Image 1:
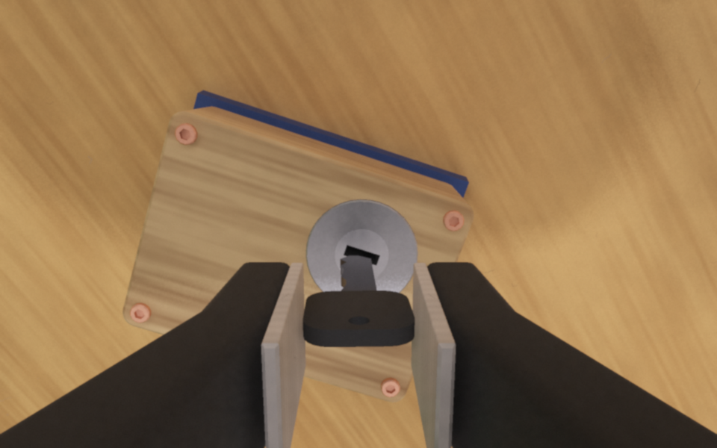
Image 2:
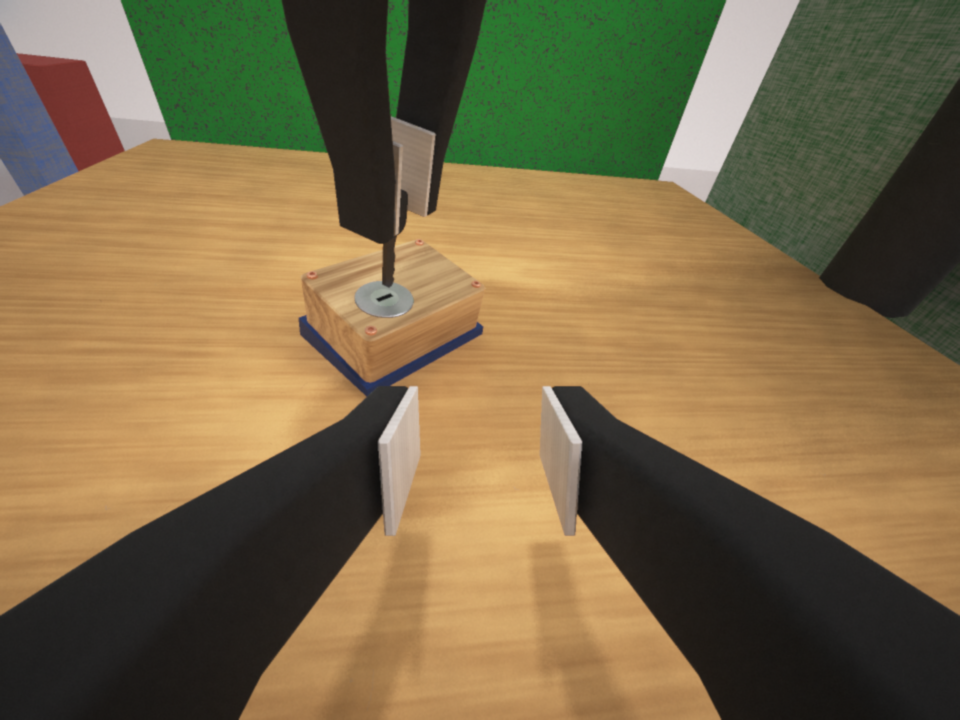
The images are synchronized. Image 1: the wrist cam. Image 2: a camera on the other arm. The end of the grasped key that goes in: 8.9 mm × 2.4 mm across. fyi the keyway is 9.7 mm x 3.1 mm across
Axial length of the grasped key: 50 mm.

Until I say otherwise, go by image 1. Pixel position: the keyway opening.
(361, 255)
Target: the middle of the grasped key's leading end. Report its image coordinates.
(353, 260)
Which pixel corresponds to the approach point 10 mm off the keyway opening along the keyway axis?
(362, 266)
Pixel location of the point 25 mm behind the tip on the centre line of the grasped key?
(356, 291)
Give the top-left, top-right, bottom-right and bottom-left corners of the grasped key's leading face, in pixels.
(348, 255), (358, 255), (358, 264), (348, 264)
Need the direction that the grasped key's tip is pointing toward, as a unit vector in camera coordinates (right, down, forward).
[-0.03, -0.22, 0.98]
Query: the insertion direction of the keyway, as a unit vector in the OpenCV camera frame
[0.00, -0.24, 0.97]
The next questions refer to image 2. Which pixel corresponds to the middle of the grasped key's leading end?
(388, 285)
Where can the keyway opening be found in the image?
(384, 297)
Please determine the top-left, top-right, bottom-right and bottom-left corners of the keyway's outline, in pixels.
(375, 298), (390, 293), (393, 296), (378, 302)
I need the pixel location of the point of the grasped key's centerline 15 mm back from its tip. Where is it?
(389, 262)
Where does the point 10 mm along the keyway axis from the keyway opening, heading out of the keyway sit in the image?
(385, 282)
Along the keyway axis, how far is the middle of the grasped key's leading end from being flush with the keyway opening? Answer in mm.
7 mm
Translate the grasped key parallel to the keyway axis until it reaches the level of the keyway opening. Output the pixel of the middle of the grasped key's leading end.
(388, 296)
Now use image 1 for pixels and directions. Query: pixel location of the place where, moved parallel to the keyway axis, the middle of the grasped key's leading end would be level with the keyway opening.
(353, 252)
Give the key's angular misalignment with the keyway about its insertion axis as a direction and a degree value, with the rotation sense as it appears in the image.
anticlockwise 18 deg
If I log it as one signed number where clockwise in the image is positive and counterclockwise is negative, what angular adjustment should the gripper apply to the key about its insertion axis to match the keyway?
18°
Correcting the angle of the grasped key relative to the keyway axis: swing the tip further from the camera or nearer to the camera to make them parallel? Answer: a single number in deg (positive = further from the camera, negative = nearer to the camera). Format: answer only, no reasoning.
-1
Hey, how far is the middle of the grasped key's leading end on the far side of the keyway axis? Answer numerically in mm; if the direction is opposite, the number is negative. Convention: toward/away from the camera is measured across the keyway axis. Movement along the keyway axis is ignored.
-1
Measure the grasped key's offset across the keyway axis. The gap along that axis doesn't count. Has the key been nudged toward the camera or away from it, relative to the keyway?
Toward it
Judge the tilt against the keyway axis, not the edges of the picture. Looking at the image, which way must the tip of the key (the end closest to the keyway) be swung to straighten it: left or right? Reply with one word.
right
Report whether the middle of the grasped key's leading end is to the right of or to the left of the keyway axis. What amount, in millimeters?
2 mm left
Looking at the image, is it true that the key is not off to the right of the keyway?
Yes
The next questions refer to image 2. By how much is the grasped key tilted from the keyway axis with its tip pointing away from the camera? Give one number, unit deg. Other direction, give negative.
2
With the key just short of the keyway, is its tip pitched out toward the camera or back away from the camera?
Back away from the camera
